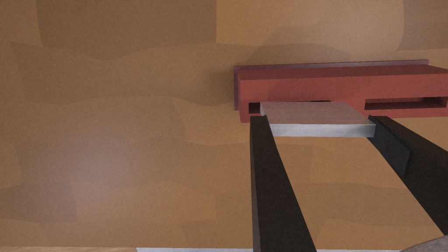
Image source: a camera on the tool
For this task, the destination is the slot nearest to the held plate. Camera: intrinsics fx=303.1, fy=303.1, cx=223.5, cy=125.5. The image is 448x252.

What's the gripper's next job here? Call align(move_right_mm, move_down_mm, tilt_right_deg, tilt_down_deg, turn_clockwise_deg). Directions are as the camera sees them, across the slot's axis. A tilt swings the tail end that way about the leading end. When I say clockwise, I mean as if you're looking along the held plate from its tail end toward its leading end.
align(-6.1, 2.5, 1, -1, -2)
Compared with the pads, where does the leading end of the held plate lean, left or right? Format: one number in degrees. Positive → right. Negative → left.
+1
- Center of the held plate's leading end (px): [302, 106]
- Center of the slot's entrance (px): [289, 106]
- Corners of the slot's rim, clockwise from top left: [248, 102], [330, 100], [329, 111], [248, 113]
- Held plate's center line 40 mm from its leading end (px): [319, 128]
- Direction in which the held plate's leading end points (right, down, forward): [0.02, -0.33, 0.94]
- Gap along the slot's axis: 0.0086 m
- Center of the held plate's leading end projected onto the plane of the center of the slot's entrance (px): [298, 103]
